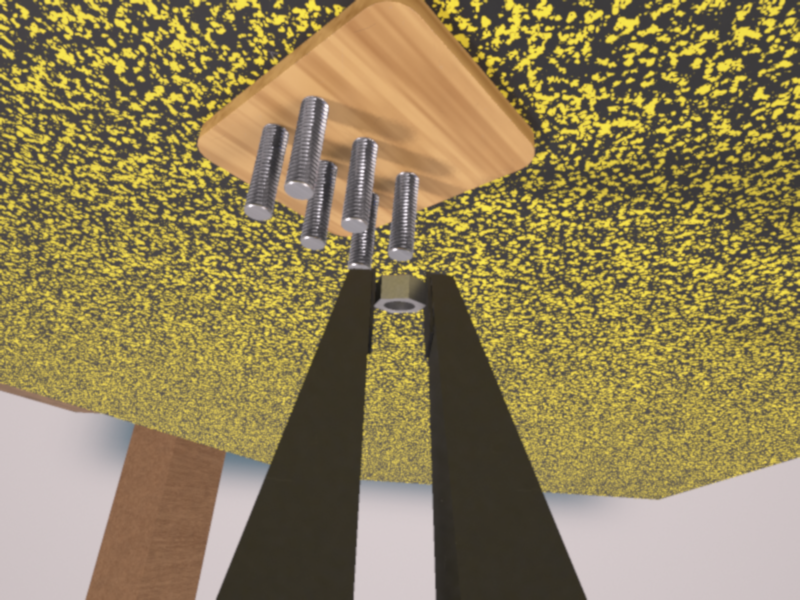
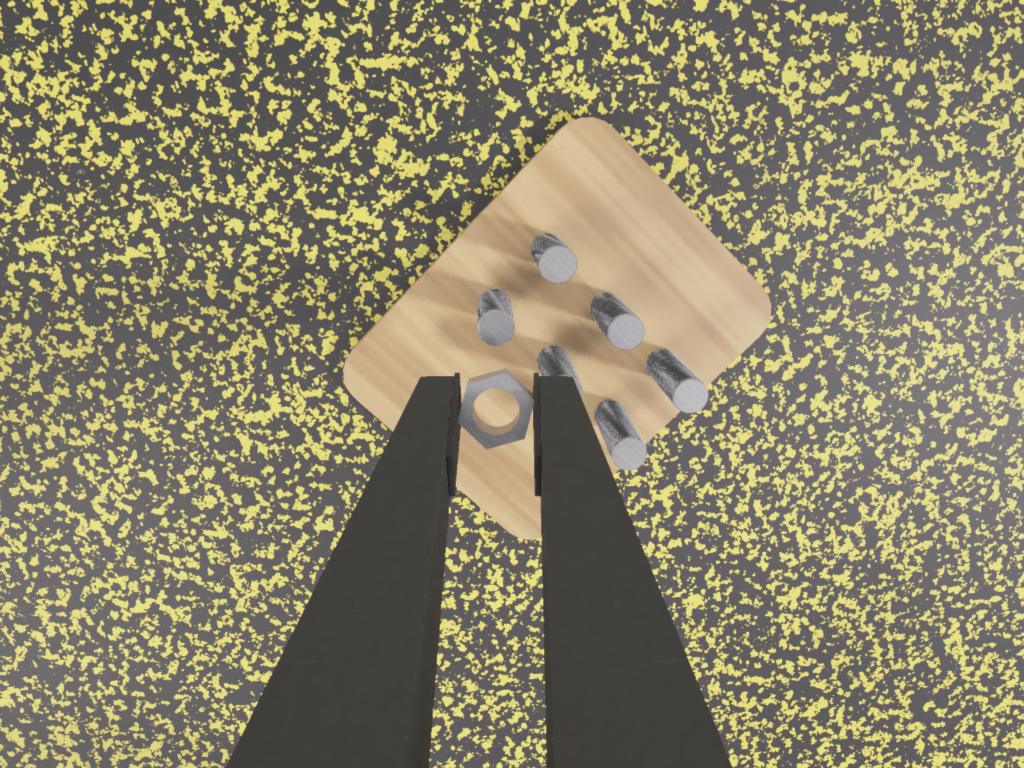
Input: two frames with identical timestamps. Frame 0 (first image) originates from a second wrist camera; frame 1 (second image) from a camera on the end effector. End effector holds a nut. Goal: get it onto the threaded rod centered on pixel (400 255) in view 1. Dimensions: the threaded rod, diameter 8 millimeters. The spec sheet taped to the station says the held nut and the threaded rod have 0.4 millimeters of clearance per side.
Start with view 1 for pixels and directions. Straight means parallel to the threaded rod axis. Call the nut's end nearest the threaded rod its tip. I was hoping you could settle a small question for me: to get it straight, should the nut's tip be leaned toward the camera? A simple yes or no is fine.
No

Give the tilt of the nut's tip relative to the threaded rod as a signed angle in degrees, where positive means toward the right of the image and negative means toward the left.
-2°

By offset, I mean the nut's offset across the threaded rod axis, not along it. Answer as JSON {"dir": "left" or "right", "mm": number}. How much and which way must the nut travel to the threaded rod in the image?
{"dir": "left", "mm": 0.7}

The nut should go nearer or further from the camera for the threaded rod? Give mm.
Further, 11.8 mm.
